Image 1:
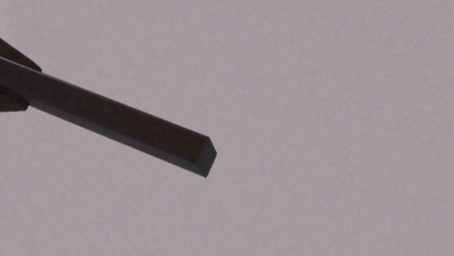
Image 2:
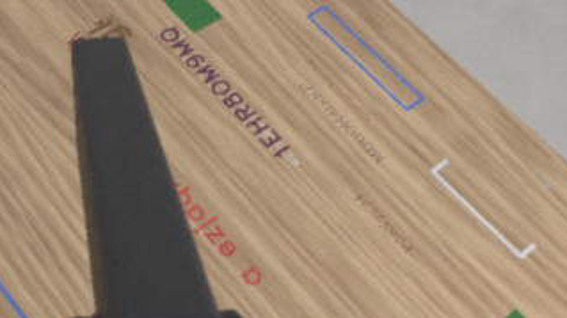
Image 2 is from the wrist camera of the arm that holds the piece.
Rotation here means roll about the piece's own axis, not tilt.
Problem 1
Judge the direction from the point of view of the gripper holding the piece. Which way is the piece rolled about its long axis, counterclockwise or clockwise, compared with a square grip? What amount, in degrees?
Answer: 0°
